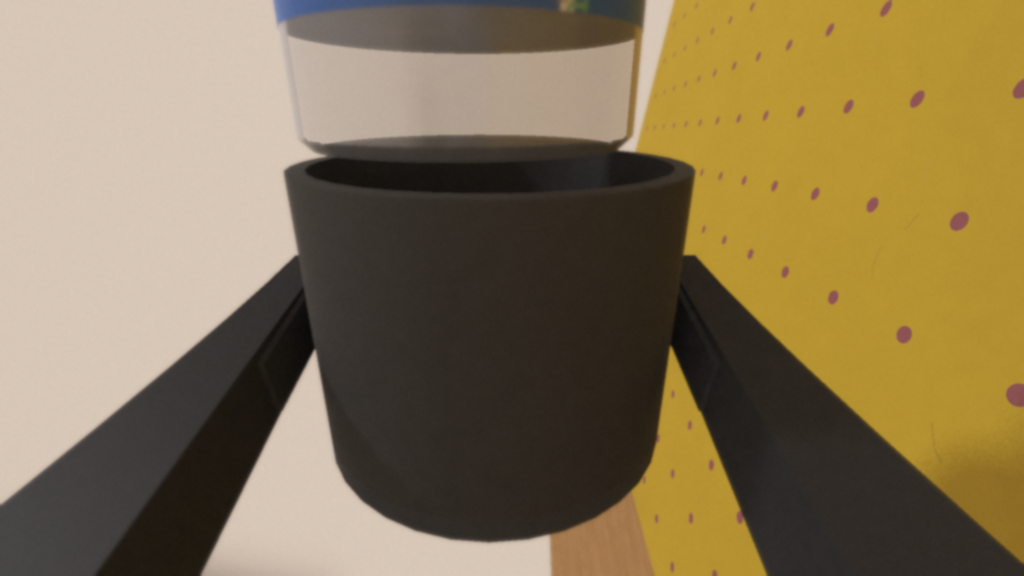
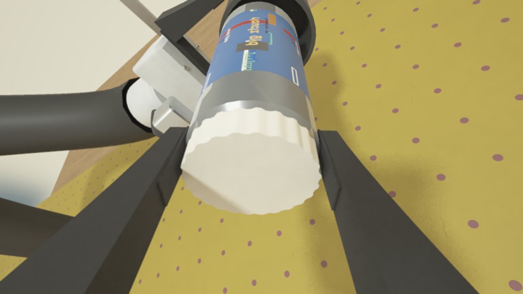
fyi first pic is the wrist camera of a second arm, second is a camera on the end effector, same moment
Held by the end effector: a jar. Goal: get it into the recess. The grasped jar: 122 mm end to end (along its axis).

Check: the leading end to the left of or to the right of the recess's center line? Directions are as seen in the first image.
left

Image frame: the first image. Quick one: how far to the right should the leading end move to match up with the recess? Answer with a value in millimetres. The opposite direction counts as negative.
4.0

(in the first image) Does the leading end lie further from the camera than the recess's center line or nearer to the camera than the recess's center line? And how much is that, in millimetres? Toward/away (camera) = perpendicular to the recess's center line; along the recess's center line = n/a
nearer, 4.5 mm

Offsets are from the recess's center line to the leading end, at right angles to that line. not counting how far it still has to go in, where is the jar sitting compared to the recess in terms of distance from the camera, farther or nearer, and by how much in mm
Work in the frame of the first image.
nearer, 4.5 mm
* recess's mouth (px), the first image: (492, 161)
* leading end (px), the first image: (469, 144)
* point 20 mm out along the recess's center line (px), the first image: (490, 40)
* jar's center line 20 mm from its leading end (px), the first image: (465, 12)
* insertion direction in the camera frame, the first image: [0.00, 0.93, 0.37]
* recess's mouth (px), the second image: (267, 41)
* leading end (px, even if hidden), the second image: (259, 43)
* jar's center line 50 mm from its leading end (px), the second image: (256, 80)
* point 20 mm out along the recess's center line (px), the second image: (267, 54)
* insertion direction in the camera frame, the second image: [0.02, -0.73, 0.68]
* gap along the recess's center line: 3.4 mm
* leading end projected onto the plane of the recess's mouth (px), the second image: (259, 41)
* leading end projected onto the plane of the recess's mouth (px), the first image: (470, 164)
